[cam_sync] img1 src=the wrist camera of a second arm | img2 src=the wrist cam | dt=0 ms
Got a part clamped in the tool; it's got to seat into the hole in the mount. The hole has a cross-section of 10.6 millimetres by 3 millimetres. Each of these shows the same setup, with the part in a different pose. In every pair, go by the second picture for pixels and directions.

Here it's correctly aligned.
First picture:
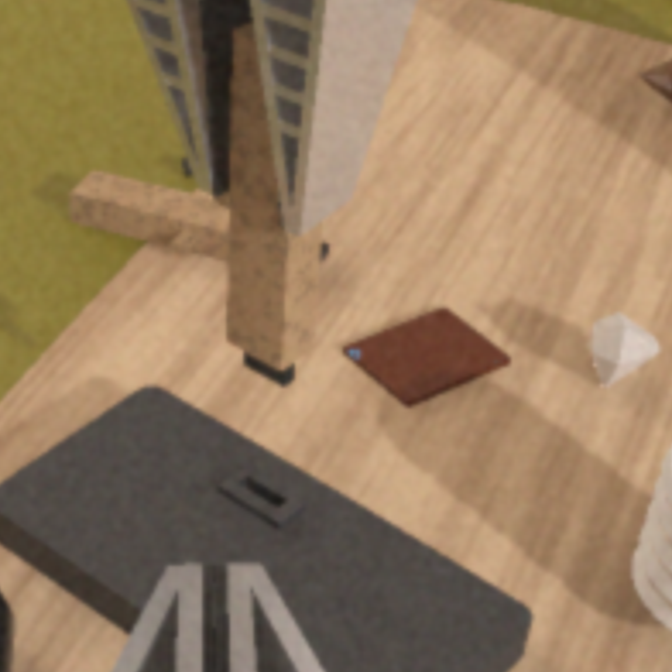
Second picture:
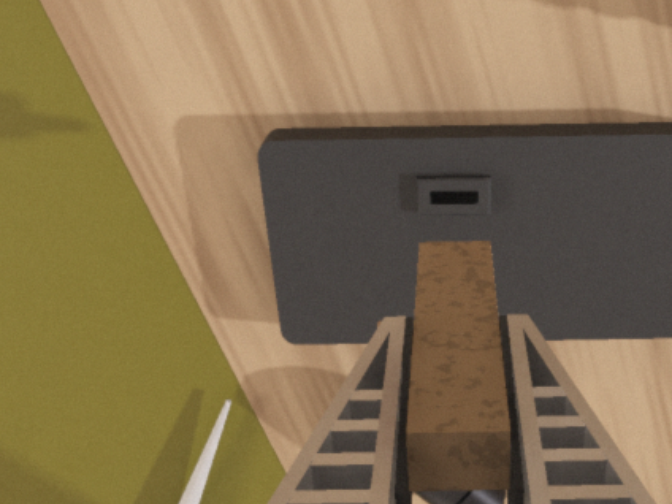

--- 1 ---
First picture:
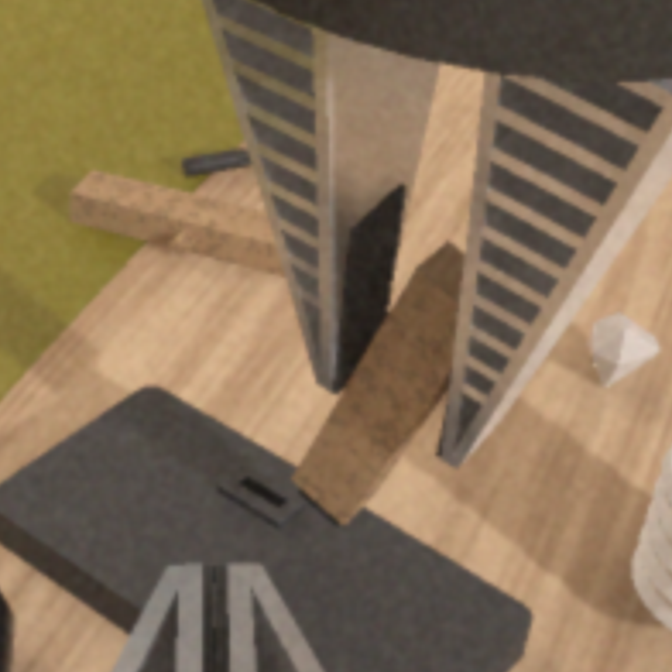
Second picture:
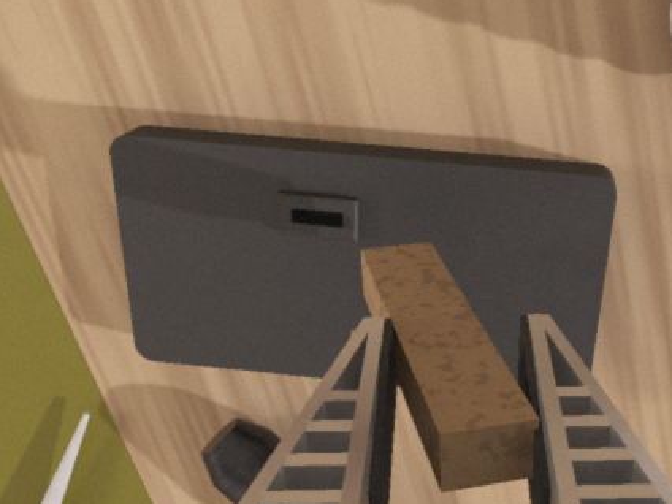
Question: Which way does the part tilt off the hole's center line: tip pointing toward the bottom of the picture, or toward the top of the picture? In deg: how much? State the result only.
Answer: 2.8° up
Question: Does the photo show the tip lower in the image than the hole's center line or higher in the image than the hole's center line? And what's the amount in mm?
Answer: 4.0 mm lower
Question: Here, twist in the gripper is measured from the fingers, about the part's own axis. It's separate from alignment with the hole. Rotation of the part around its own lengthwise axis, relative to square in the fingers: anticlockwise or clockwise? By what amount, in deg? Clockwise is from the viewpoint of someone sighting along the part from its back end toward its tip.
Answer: 0.4° clockwise
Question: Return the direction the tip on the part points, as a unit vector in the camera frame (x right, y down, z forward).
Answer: [-0.25, -0.50, 0.83]

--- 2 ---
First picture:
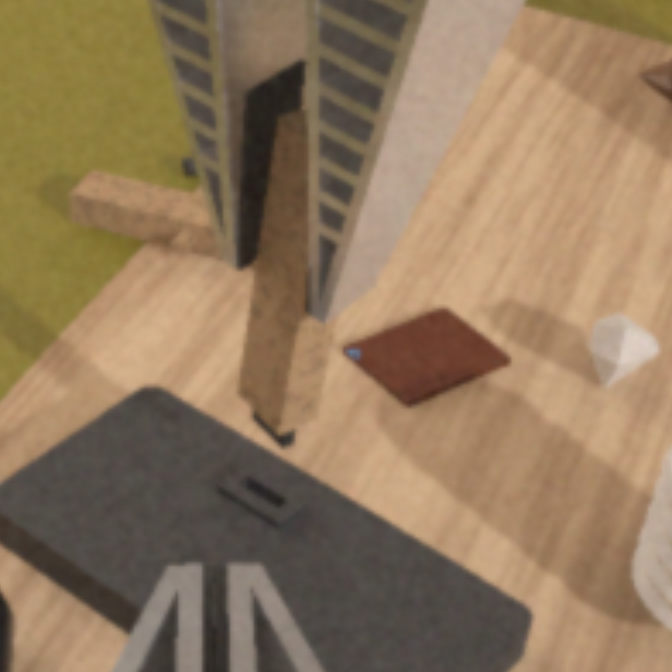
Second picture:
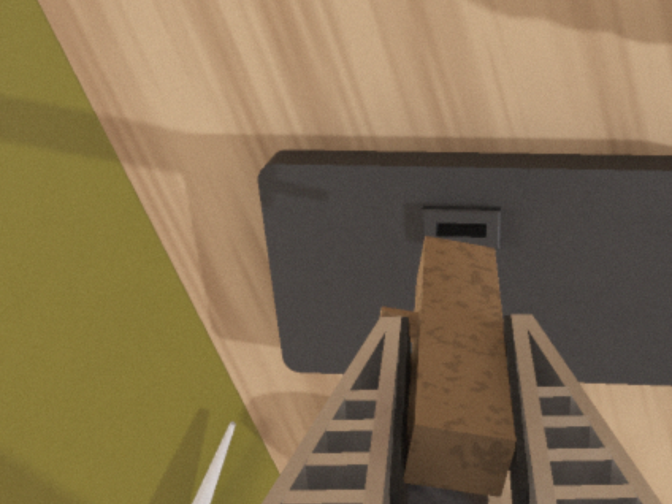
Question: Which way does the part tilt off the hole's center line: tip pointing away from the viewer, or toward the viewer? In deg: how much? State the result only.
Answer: 1.9° away
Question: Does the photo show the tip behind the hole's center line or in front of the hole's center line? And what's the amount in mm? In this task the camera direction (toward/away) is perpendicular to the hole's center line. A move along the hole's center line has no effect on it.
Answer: 1.7 mm in front
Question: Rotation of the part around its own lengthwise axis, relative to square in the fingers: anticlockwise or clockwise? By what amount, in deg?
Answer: 12.0° clockwise
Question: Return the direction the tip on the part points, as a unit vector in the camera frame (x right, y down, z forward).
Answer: [-0.02, -0.53, 0.85]

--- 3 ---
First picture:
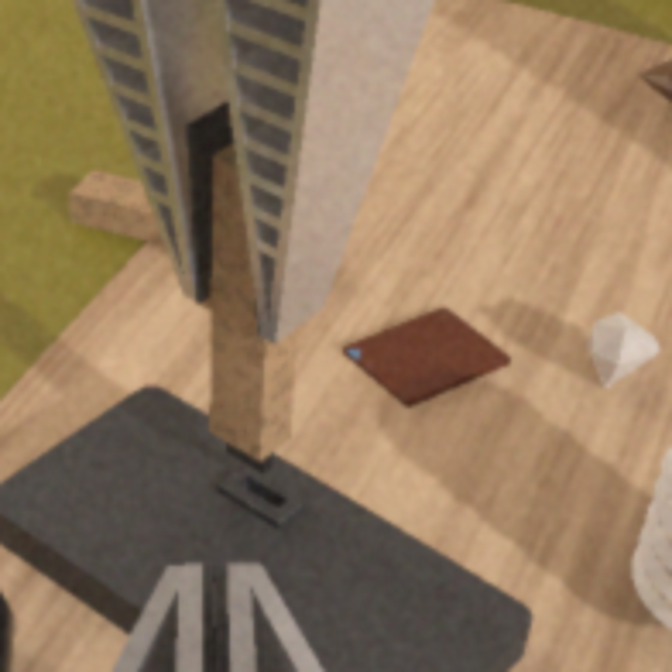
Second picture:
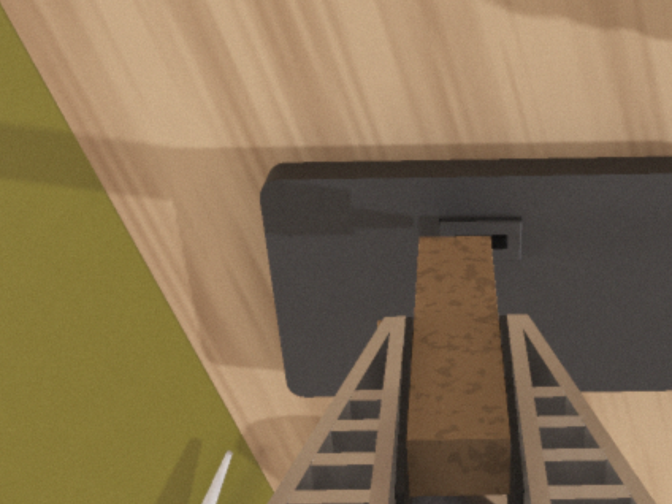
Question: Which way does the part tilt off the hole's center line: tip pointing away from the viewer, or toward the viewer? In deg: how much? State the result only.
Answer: 0.0°
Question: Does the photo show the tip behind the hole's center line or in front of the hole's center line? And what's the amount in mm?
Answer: 1.7 mm in front
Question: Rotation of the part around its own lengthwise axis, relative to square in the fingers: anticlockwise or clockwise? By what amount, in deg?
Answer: 0.0°
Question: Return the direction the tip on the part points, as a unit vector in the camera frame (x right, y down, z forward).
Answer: [-0.02, -0.56, 0.83]

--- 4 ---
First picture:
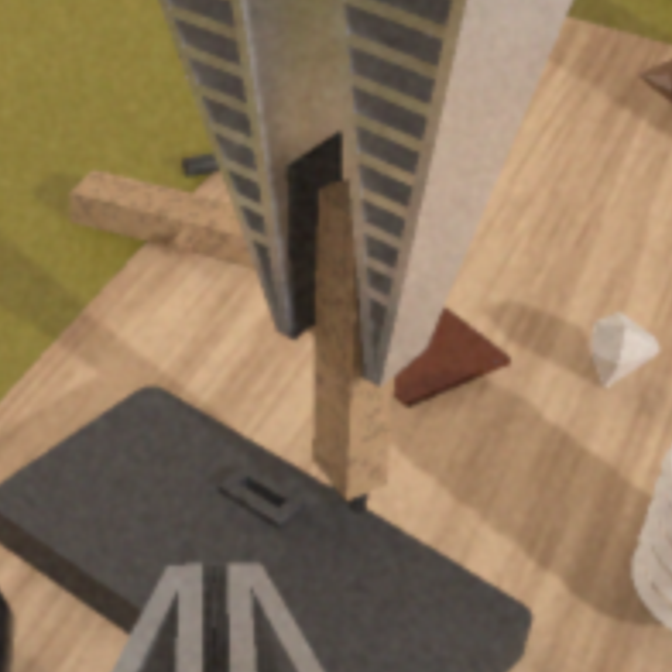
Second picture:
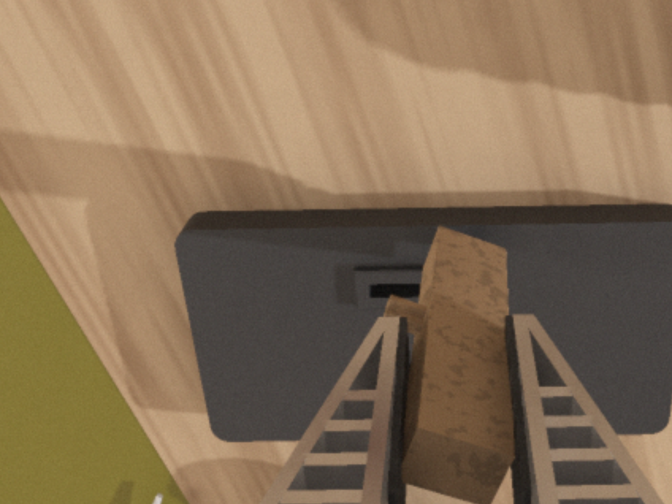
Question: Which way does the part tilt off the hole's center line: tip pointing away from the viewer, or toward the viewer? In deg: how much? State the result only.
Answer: 1.7° toward
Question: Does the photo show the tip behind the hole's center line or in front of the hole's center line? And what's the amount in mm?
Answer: 10.8 mm in front
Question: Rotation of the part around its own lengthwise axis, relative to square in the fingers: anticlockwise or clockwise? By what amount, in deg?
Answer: 20.7° clockwise
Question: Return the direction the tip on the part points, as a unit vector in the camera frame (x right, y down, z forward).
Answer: [0.02, -0.56, 0.83]

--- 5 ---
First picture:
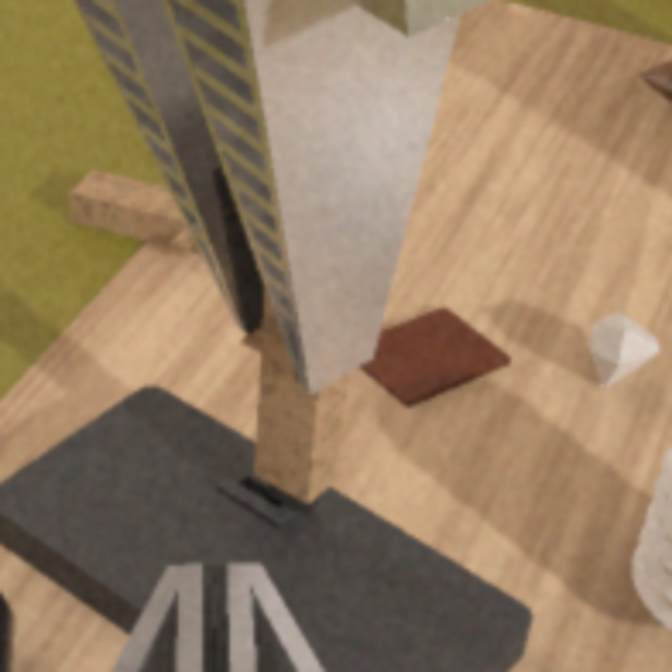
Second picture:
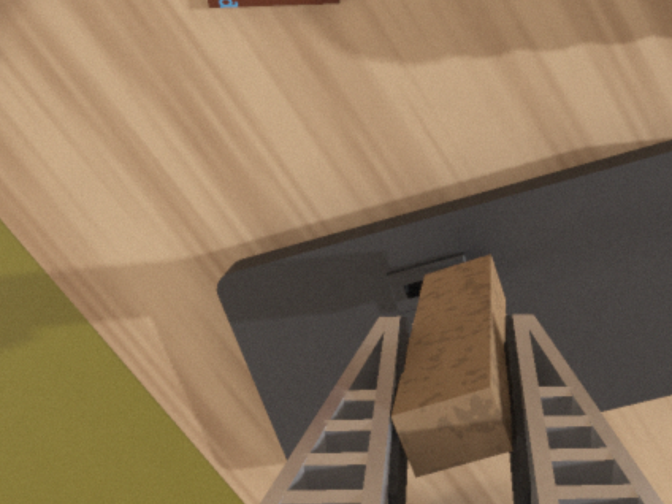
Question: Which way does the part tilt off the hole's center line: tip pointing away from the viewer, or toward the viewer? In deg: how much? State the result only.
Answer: 1.3° away
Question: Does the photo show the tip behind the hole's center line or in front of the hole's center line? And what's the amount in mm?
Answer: 3.0 mm in front
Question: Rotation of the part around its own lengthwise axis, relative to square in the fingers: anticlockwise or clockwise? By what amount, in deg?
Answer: 17.4° anticlockwise
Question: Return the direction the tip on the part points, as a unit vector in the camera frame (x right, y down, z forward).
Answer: [0.03, -0.41, 0.91]
